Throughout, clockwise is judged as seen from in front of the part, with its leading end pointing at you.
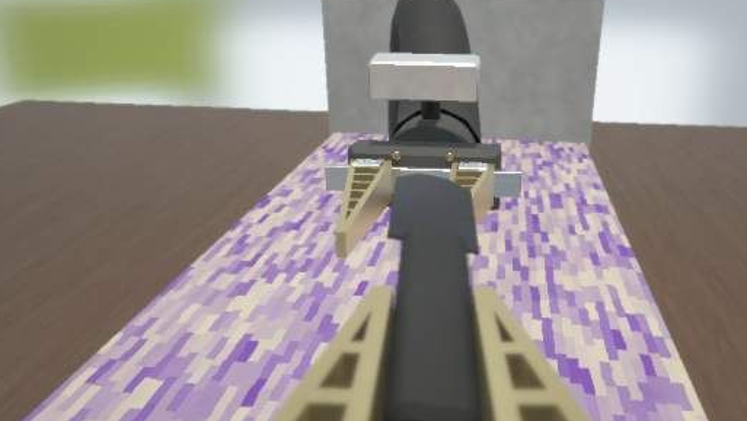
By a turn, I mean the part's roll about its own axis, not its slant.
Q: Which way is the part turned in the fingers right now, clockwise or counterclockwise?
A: Counterclockwise
